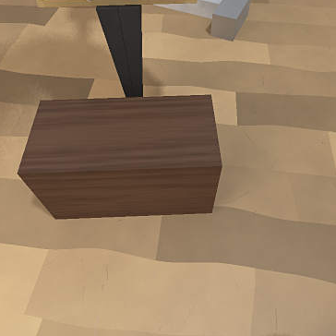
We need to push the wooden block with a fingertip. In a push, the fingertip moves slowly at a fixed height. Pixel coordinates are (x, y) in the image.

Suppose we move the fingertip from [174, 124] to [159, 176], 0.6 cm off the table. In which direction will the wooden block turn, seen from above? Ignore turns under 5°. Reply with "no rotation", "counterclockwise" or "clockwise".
clockwise
